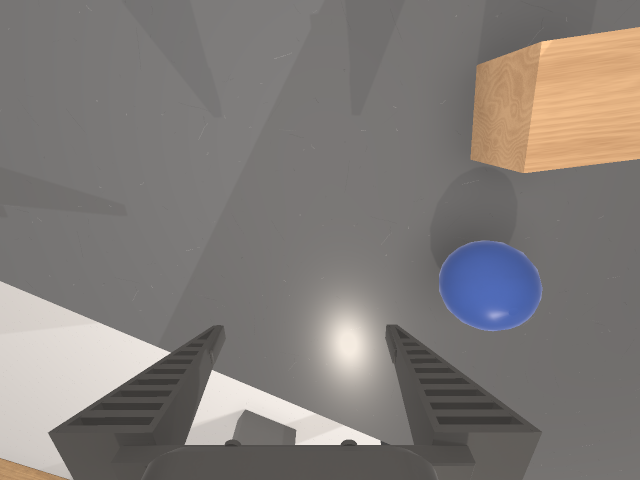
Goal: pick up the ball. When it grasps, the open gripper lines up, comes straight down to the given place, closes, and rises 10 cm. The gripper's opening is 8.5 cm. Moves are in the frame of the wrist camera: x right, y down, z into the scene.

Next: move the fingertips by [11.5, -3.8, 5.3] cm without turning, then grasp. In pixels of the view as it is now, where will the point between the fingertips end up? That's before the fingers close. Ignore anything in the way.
[469, 255]

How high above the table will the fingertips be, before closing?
3.9 cm

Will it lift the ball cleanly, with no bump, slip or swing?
No.

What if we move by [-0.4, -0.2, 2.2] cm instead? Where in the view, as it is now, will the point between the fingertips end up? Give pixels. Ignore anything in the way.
[300, 316]

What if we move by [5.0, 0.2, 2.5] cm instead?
[388, 321]

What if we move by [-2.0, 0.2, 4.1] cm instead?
[277, 315]

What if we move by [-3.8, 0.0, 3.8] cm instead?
[250, 313]

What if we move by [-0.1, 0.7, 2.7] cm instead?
[305, 328]

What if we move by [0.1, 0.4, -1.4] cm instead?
[304, 349]

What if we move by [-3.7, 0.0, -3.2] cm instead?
[213, 355]
